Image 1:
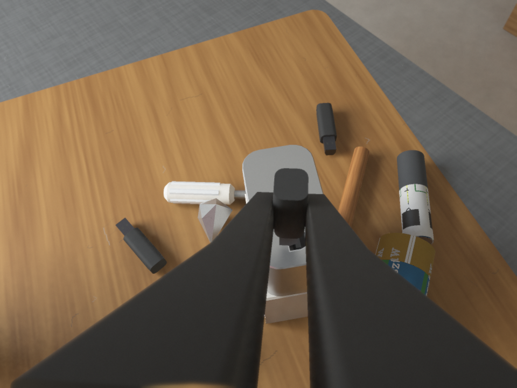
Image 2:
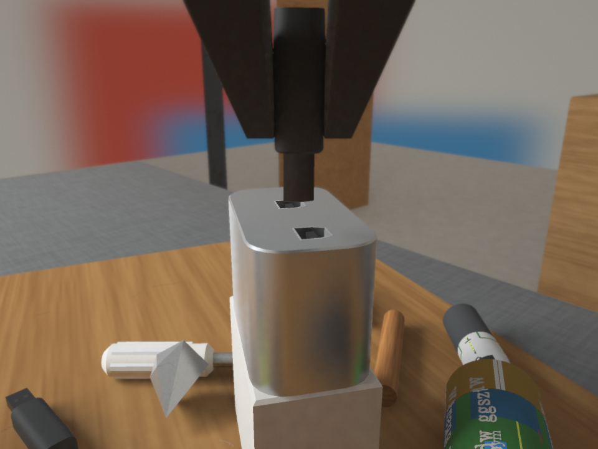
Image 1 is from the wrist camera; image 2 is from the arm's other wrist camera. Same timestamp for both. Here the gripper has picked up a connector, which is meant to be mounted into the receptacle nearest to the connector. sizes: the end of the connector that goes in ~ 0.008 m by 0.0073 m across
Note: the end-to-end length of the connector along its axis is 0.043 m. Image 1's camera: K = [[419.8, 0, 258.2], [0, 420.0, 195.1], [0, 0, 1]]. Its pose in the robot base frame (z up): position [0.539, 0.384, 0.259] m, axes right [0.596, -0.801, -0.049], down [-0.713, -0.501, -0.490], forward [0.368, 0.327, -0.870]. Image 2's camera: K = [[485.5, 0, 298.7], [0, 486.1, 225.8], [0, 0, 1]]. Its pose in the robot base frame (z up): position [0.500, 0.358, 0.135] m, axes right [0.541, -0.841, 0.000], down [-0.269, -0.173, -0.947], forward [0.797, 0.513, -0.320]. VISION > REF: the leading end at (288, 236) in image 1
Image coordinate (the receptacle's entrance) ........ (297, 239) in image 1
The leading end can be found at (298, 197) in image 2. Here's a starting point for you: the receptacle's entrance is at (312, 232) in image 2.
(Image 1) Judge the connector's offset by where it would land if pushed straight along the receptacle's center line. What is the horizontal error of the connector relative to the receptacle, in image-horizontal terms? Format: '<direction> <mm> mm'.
left 4 mm
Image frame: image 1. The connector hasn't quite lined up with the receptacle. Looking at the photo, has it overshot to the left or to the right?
It has overshot to the left.
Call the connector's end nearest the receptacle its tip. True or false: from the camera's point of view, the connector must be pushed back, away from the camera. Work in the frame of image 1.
True
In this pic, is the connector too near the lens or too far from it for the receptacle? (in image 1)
Too near
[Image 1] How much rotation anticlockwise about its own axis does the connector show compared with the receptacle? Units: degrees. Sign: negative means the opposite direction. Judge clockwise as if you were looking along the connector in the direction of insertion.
-13
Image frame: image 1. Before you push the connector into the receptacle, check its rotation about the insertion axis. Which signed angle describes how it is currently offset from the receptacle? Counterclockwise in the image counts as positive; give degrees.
-13°
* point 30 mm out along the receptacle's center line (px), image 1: (299, 207)
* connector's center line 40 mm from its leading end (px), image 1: (290, 187)
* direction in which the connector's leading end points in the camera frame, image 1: [0.05, 0.47, 0.88]
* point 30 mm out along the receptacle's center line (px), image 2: (313, 114)
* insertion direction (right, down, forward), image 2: [0.00, 0.95, 0.32]
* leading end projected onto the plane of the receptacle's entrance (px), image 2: (298, 236)
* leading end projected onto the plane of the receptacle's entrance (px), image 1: (288, 246)
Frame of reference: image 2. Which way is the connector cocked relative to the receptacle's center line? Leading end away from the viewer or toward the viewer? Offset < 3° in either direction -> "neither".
neither
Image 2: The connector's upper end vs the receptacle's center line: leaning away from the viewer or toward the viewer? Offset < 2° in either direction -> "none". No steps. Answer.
none
